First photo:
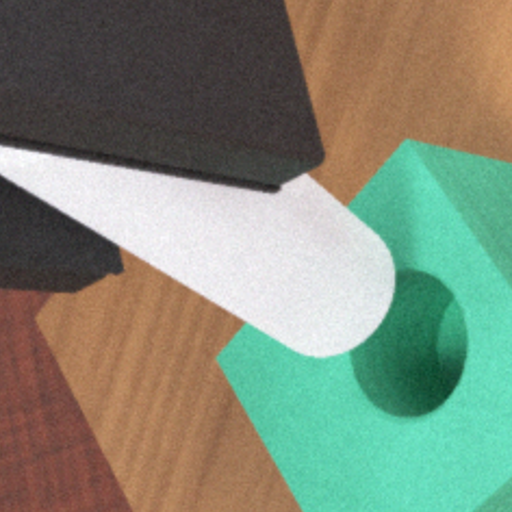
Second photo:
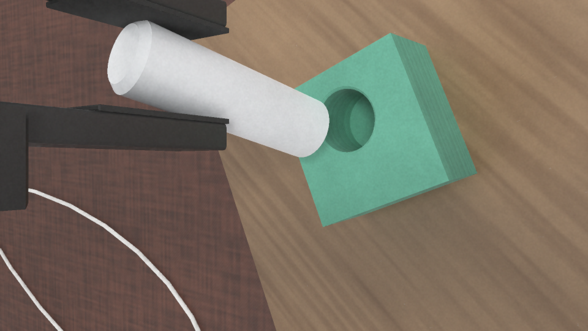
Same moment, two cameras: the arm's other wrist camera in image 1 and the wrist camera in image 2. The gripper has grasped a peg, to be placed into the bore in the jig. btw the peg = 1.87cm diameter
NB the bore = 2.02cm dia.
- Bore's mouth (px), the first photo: (402, 343)
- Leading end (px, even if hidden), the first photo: (336, 293)
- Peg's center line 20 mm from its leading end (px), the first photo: (261, 238)
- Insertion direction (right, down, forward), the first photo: [0.61, 0.00, 0.79]
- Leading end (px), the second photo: (310, 130)
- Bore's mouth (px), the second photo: (344, 120)
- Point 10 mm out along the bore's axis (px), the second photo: (328, 120)
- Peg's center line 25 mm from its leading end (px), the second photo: (250, 105)
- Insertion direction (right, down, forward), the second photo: [0.57, -0.06, 0.82]
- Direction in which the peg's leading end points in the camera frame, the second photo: [0.71, 0.23, 0.67]
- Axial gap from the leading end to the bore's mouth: 7.9 mm
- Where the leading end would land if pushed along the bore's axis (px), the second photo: (324, 130)
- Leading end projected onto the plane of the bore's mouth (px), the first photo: (374, 296)
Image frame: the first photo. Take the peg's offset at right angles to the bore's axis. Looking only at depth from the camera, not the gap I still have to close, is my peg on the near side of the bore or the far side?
It's on the far side.
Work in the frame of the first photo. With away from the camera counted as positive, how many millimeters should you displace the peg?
-5.4 mm
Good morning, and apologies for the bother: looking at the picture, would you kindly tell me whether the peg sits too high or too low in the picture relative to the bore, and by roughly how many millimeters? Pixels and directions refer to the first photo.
Too high, by 6.3 mm
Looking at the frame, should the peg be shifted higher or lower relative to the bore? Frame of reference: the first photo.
Lower
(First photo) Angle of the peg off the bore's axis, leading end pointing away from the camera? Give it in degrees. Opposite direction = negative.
+12
